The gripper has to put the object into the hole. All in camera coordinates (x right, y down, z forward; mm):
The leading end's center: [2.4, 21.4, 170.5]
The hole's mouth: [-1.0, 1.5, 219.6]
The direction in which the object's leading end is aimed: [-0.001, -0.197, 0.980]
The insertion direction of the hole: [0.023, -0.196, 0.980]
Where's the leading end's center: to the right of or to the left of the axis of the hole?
Right
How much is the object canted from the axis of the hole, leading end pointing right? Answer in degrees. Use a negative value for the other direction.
-1
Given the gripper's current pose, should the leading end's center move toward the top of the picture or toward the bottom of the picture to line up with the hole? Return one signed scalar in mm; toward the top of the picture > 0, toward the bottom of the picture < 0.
9.8
